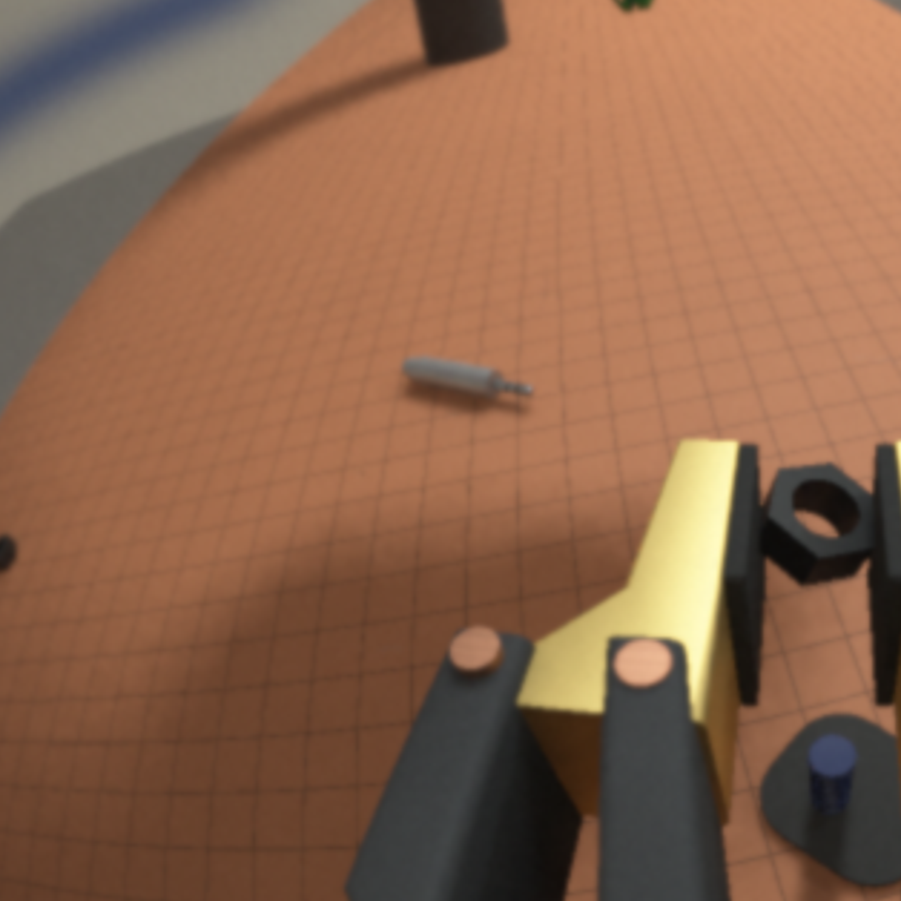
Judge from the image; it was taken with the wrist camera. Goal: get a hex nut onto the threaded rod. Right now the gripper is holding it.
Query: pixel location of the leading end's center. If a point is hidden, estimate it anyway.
(808, 540)
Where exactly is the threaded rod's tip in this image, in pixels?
(832, 755)
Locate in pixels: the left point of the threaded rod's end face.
(808, 755)
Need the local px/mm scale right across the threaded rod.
6.1
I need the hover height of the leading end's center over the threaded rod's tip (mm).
45.4 mm
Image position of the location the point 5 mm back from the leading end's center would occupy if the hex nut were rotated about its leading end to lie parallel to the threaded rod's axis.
(807, 515)
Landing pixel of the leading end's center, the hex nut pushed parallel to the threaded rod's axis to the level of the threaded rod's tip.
(810, 693)
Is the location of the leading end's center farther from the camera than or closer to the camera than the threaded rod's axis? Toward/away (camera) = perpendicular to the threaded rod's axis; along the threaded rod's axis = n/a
farther
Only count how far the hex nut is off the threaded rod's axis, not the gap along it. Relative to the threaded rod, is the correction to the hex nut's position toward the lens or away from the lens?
Toward the lens
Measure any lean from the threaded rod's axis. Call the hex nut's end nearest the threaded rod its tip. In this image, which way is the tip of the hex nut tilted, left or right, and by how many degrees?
Left, 18.6 degrees
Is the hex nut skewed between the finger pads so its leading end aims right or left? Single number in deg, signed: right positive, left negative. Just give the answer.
-18.6
